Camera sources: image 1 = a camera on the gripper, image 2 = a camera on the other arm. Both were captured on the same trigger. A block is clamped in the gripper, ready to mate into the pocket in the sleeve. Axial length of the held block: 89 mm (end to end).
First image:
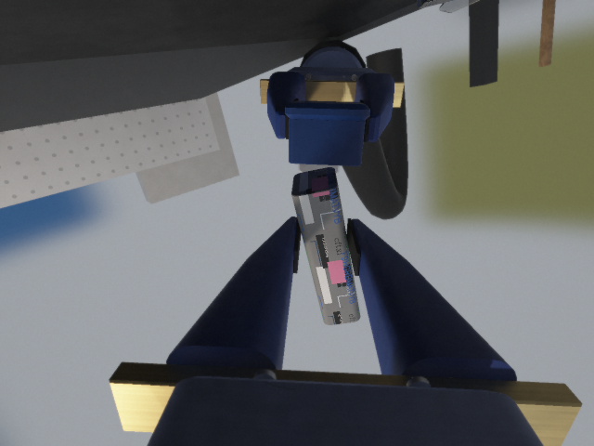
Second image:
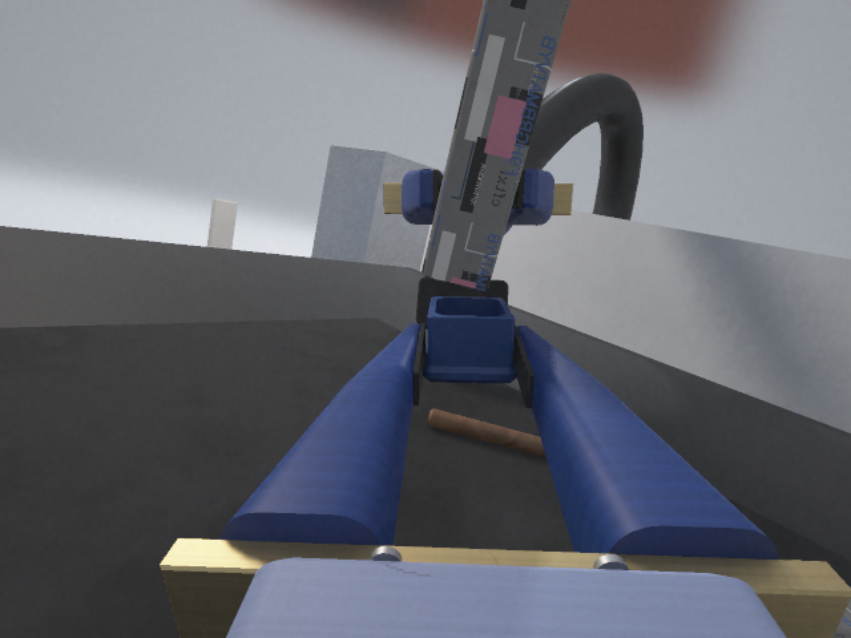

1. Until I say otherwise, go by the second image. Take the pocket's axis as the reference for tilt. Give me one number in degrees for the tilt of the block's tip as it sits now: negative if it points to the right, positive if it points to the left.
+13°

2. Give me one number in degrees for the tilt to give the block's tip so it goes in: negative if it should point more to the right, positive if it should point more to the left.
-13°

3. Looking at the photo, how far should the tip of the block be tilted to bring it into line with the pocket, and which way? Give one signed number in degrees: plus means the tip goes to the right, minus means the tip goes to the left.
13°

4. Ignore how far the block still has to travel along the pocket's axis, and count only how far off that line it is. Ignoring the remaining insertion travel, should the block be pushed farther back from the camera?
Yes.

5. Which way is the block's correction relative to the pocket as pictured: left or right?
Right

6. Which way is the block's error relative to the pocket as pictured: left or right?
Left

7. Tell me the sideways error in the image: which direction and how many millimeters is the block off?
Left, 5 mm

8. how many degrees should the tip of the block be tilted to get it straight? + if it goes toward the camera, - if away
+7°

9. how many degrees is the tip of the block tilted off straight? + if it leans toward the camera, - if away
-7°
